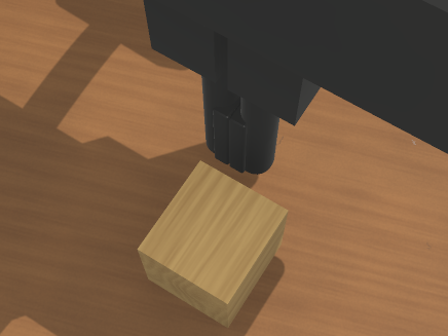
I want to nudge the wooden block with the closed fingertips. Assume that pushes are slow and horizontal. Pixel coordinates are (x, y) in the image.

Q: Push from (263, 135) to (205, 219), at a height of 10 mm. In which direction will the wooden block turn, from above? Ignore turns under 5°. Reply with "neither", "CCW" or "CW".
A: CCW
